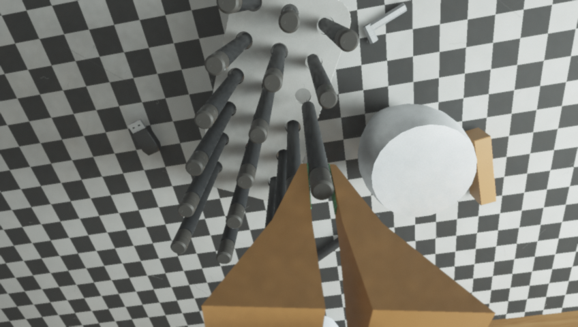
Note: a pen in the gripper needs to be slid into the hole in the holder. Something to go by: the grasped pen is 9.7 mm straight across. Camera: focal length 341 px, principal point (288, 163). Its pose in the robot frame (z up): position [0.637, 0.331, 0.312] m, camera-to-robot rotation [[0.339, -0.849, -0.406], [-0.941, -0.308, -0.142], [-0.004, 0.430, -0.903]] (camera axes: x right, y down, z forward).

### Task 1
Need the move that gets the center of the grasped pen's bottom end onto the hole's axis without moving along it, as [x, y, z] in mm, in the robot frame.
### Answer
[0.2, 3.1, 0.0]
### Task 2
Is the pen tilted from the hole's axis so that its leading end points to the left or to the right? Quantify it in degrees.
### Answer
0°
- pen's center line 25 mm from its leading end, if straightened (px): (308, 109)
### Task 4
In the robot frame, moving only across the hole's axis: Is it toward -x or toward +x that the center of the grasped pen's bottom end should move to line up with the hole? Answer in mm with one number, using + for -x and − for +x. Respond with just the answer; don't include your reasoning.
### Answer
0
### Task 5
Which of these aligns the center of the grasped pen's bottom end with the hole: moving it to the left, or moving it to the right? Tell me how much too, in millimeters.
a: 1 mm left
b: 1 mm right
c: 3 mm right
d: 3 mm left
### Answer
d
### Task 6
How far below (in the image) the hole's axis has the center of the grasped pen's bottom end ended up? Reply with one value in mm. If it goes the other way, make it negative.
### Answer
1
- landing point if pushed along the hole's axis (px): (306, 97)
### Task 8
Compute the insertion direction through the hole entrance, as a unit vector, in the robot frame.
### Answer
[0.00, 0.00, -1.00]
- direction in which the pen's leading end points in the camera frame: [0.00, -0.43, 0.90]
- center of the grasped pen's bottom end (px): (306, 100)
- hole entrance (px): (302, 96)
